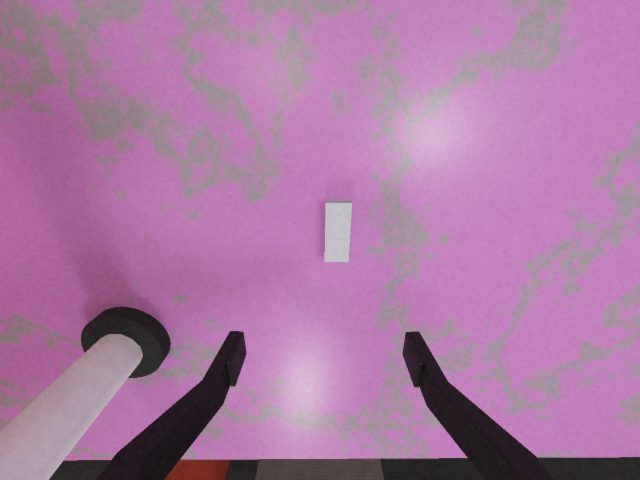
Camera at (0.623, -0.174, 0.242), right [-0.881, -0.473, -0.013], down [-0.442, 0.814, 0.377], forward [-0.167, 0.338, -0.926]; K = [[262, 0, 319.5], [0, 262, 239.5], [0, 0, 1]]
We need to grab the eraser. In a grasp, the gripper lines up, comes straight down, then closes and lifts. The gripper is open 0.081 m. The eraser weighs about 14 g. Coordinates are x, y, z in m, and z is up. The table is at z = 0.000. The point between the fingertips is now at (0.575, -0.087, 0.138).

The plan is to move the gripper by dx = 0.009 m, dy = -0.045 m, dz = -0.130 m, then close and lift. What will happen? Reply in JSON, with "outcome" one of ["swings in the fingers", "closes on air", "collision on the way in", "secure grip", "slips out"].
{"outcome": "secure grip"}

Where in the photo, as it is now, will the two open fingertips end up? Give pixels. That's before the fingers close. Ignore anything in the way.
(294, 200) and (384, 199)

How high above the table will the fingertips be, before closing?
0.008 m

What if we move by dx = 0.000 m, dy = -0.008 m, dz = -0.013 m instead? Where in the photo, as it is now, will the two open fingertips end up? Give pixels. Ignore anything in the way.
(257, 314) and (405, 314)

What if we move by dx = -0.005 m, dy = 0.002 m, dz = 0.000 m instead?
(253, 348) and (410, 349)

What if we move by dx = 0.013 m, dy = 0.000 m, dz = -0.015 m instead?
(230, 313) and (376, 313)

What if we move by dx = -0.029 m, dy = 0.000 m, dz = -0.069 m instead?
(304, 290) and (409, 291)

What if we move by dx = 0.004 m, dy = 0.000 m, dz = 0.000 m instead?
(238, 339) and (397, 340)

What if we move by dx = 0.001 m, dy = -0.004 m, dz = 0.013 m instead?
(239, 356) and (415, 357)

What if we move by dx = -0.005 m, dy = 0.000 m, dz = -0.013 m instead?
(259, 328) and (403, 329)

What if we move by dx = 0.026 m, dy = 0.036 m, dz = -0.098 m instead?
(233, 278) and (324, 278)
